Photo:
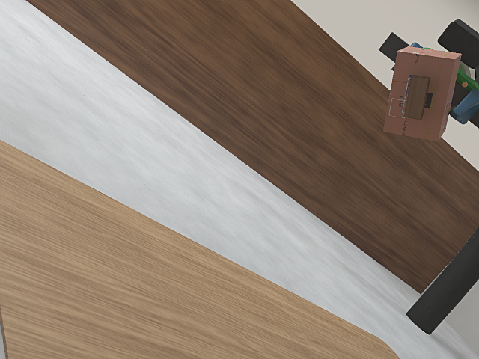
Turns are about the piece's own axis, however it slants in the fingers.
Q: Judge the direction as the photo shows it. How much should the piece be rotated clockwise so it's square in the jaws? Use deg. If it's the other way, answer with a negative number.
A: 28.7
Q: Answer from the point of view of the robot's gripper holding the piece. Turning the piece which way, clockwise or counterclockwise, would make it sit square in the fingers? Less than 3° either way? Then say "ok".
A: counterclockwise
